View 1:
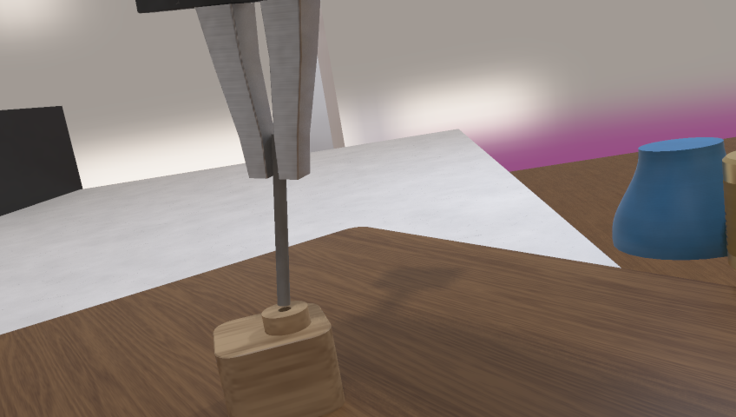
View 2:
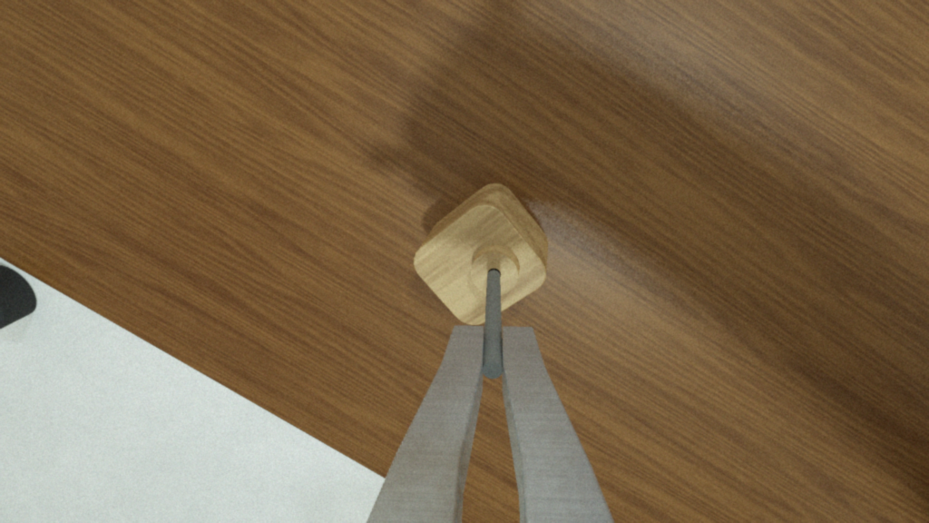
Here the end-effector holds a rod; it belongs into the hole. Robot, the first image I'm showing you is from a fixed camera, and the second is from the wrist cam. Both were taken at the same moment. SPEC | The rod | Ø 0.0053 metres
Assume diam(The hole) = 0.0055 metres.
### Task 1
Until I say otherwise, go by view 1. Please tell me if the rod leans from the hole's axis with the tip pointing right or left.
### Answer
left
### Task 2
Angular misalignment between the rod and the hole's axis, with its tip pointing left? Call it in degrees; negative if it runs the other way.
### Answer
9
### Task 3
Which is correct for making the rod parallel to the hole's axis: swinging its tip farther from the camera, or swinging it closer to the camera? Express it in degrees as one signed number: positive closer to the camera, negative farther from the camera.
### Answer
-1
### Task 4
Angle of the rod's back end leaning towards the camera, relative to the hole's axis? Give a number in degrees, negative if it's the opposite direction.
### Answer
-1
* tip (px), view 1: (283, 304)
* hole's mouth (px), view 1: (284, 309)
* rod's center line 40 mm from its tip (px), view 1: (280, 208)
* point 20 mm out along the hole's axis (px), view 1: (275, 263)
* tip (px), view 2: (493, 276)
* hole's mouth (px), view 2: (494, 274)
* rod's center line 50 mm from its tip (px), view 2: (492, 334)
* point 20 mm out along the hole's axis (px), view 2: (487, 298)
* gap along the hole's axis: 2.1 mm
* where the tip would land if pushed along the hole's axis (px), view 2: (494, 274)
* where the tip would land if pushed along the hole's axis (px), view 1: (284, 309)
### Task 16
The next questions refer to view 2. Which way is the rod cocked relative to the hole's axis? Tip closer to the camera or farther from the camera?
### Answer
farther
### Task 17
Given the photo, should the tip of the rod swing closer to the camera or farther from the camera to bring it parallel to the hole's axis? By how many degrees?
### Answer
closer, 7°
